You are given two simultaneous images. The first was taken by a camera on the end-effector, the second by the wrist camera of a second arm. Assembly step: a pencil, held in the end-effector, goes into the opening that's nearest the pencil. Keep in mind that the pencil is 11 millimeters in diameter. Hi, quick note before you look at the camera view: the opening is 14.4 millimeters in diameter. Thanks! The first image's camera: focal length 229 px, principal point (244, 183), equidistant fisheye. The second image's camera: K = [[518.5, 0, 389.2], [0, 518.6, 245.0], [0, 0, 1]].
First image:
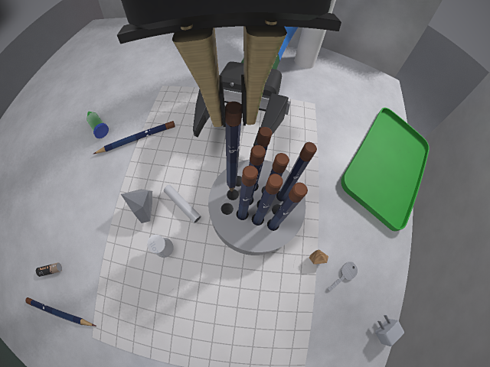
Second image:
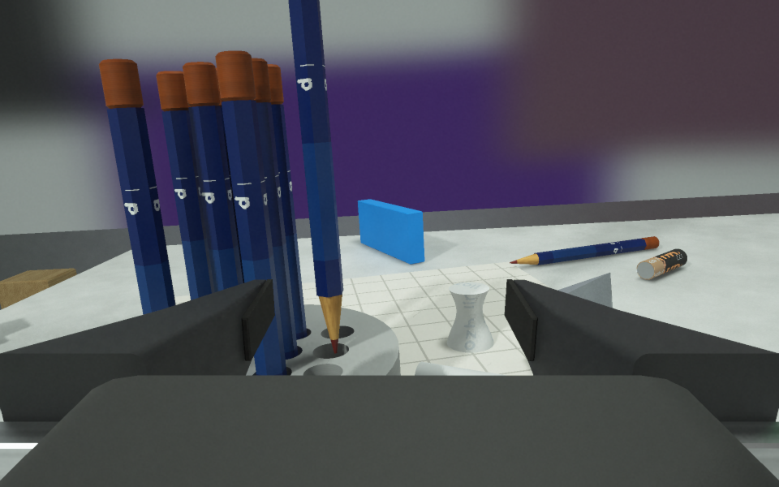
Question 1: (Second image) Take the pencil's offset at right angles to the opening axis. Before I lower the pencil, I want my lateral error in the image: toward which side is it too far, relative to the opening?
The right.
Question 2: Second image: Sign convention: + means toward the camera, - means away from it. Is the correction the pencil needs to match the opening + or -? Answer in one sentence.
The correction is -.
